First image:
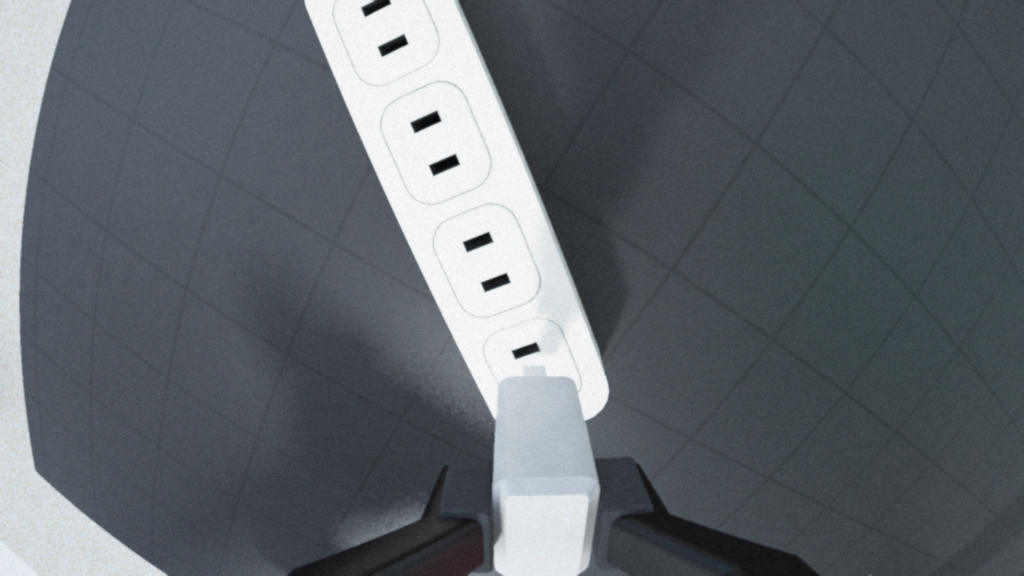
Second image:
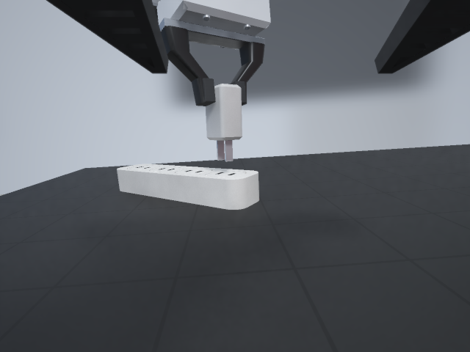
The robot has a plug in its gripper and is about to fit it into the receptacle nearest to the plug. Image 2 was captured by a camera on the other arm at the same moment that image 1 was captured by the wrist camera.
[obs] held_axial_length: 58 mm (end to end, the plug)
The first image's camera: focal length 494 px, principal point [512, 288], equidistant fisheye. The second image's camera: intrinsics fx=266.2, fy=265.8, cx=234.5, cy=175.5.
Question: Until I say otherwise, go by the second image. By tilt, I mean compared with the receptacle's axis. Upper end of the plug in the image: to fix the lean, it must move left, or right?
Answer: left
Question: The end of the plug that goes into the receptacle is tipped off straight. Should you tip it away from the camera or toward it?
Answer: away
